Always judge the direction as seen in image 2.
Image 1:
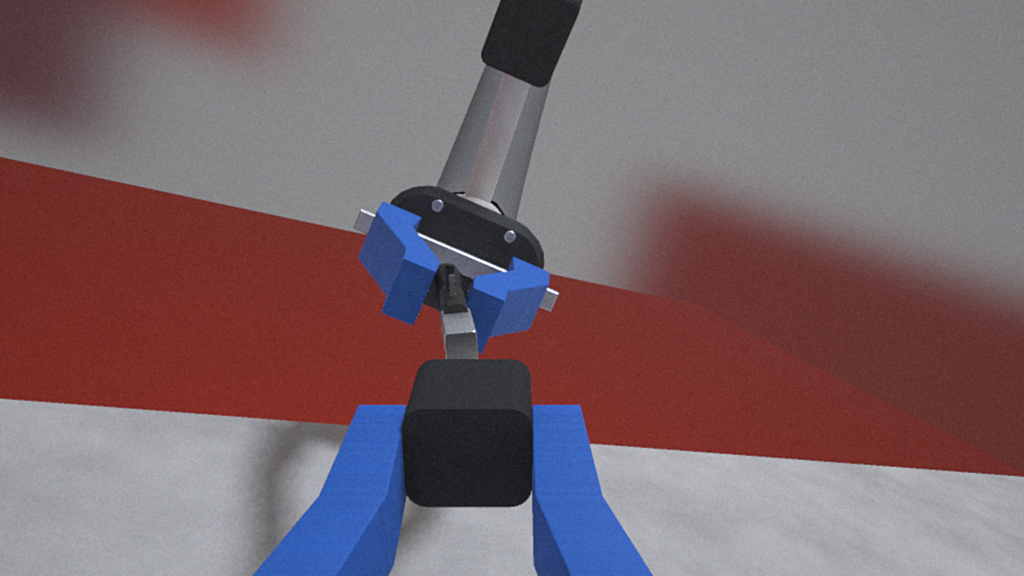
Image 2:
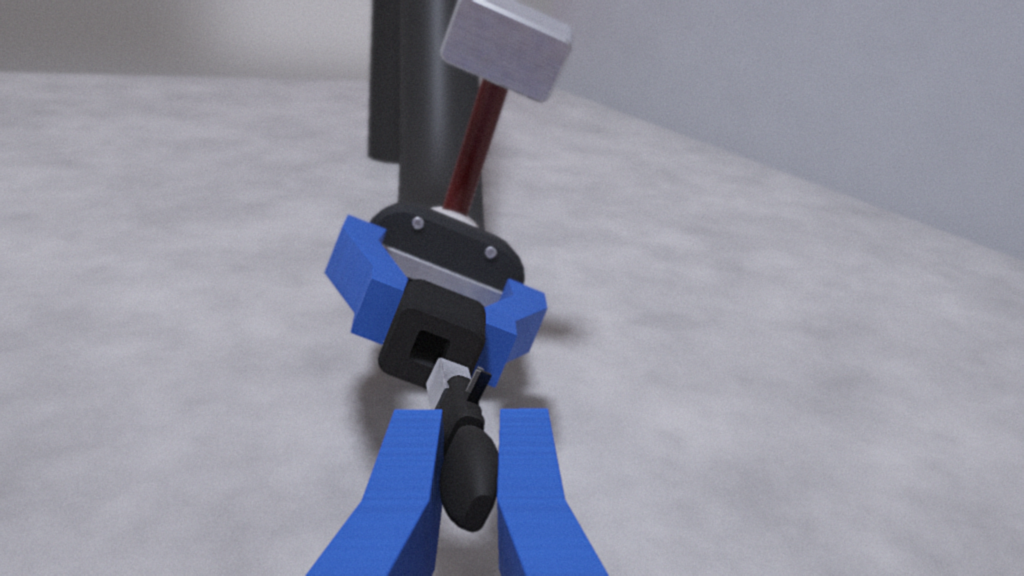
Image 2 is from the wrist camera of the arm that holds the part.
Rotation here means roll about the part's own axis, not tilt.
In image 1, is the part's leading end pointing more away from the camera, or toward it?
toward
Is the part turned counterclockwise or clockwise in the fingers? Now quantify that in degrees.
clockwise, 27°
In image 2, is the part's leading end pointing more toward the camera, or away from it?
away
